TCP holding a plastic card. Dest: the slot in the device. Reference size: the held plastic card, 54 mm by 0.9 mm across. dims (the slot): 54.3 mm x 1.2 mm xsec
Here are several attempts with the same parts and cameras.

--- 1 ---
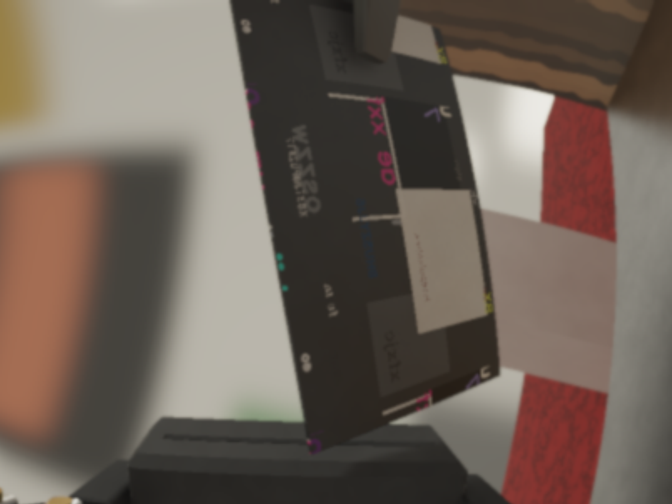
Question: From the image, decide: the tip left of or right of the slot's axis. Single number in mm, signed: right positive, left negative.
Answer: 23.2
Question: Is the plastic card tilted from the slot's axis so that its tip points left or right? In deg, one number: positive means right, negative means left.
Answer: 13
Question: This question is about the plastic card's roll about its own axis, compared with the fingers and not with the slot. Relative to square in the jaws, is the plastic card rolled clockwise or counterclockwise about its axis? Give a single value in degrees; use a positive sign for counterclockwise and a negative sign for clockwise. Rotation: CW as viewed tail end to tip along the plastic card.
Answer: -10
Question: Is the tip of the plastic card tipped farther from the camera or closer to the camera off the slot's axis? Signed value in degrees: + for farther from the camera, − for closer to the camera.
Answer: -1
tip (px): (422, 409)
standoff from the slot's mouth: 7.3 mm

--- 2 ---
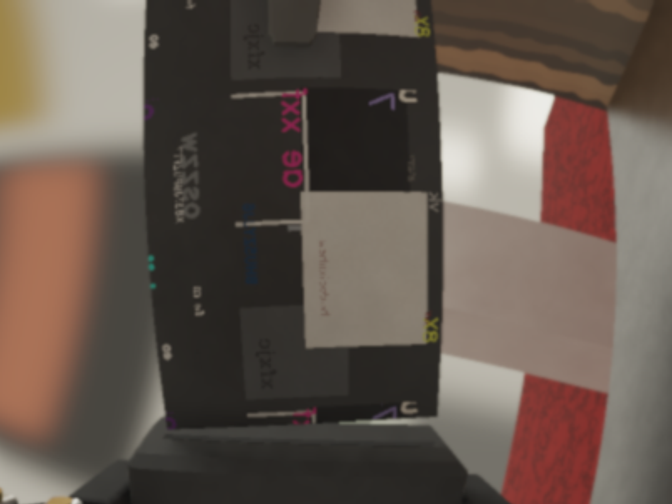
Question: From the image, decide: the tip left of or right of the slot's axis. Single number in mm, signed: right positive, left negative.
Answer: -0.1
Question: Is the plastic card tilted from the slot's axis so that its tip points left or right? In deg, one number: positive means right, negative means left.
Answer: 5
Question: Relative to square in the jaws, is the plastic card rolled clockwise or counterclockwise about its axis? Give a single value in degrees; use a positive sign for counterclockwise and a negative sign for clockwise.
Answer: 0
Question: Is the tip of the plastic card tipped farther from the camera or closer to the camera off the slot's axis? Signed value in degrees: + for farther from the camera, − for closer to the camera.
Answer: 2
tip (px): (303, 423)
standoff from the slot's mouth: 3.8 mm

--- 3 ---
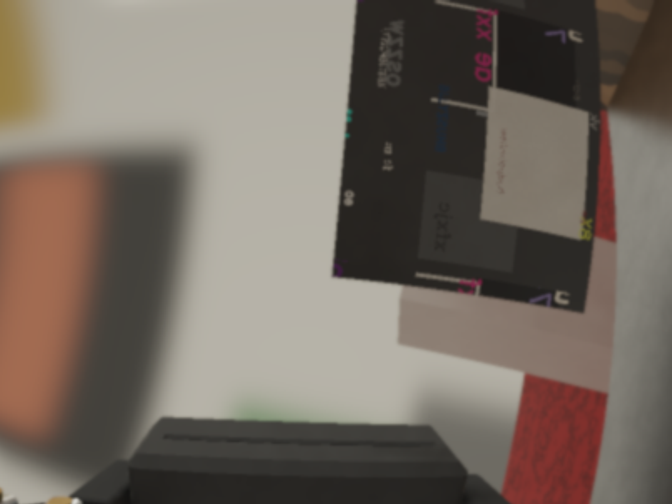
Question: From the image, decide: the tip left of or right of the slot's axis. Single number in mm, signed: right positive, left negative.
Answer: 29.5
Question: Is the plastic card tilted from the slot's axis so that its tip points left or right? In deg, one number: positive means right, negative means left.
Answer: -2
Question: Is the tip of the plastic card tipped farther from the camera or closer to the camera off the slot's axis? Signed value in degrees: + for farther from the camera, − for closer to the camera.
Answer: -1
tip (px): (466, 294)
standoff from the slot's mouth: 30.9 mm

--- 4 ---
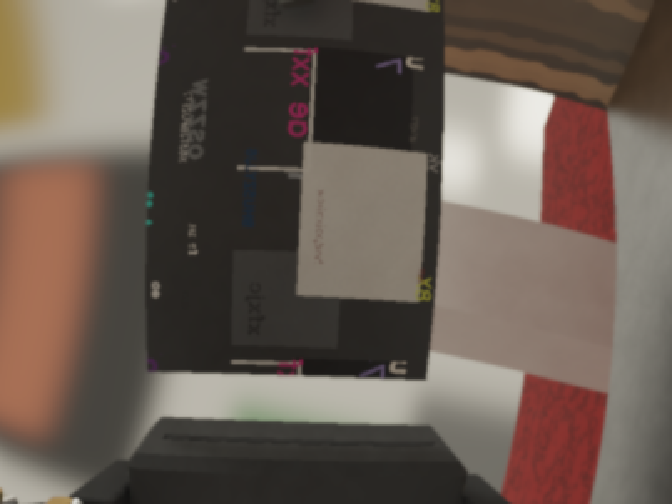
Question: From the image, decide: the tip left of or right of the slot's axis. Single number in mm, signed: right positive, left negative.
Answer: -3.4
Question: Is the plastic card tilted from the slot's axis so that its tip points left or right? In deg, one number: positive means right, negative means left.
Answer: 0
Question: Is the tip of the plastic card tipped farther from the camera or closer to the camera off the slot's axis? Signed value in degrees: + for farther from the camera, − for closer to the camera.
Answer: 0
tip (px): (288, 375)
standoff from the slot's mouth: 13.4 mm

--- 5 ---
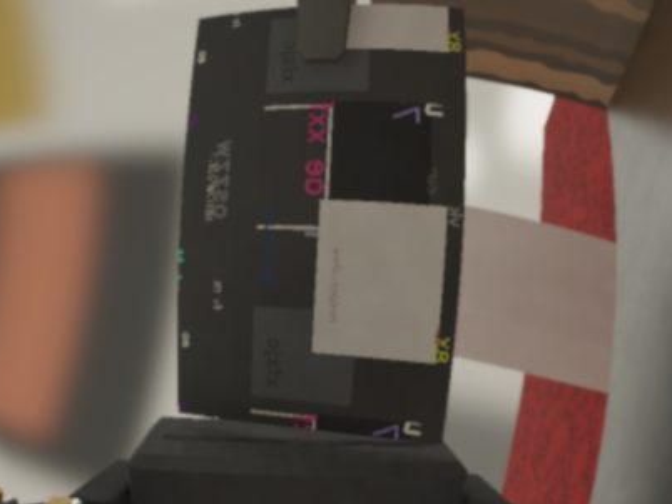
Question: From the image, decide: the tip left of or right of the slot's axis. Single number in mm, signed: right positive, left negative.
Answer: 0.0
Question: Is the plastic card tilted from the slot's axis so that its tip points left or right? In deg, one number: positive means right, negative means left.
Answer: 0
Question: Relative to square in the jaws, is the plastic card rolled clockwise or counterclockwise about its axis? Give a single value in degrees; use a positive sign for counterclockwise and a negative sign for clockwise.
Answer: 0
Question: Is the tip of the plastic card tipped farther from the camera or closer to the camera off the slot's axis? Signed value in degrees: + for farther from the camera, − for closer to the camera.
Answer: -2
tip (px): (303, 428)
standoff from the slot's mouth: 2.9 mm

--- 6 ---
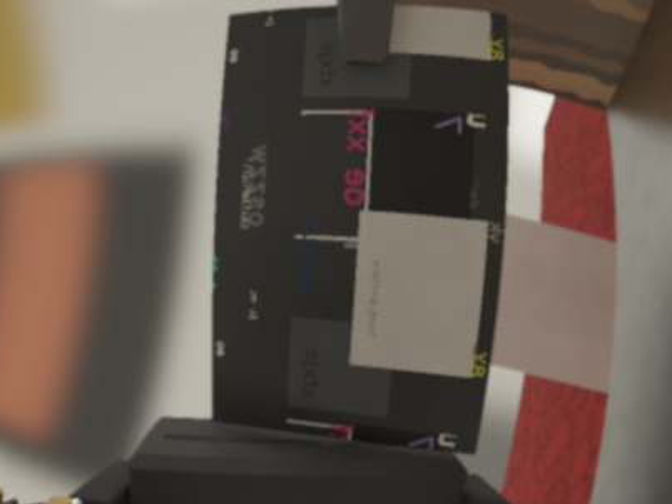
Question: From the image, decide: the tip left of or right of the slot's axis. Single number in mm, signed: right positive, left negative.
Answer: 7.1
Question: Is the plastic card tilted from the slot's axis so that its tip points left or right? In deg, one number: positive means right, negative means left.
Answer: 0
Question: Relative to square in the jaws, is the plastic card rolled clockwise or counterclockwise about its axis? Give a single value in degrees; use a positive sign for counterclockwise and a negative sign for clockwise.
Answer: -12
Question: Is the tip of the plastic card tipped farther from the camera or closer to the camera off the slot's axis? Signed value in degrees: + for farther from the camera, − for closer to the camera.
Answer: 0
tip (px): (339, 438)
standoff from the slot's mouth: 1.1 mm

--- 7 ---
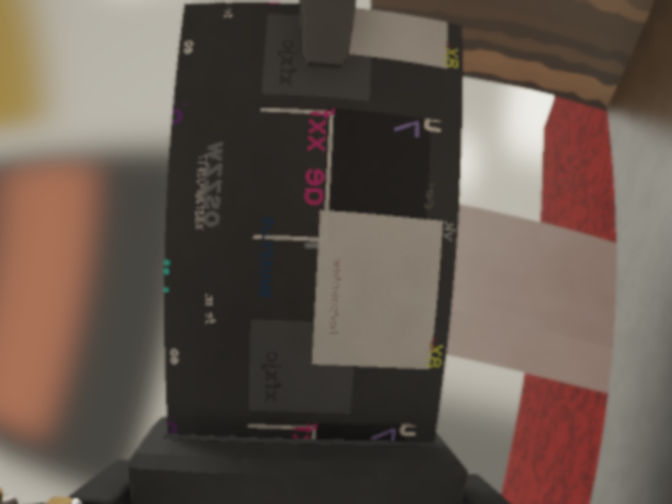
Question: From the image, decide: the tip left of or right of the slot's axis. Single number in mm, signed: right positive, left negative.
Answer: 0.0
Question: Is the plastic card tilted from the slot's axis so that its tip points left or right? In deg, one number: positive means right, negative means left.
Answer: 0
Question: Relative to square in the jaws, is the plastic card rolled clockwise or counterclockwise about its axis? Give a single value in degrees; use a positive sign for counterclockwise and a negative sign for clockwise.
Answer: 0
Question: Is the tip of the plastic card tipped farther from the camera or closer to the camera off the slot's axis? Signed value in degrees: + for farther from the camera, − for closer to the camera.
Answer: 0
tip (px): (303, 438)
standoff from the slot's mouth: 0.7 mm

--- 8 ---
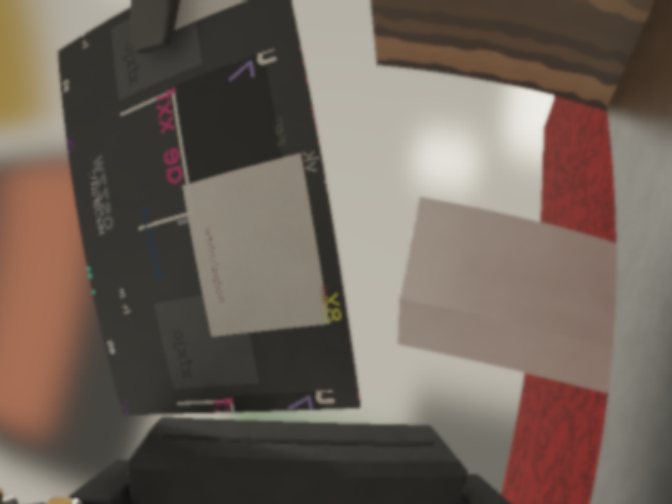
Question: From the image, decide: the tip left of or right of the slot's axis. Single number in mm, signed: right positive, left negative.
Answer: -15.3
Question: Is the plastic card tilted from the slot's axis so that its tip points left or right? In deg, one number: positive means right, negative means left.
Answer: 12
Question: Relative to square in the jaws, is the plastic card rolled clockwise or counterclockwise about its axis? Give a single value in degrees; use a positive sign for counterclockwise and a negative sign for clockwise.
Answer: 0
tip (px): (225, 412)
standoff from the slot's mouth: 5.4 mm
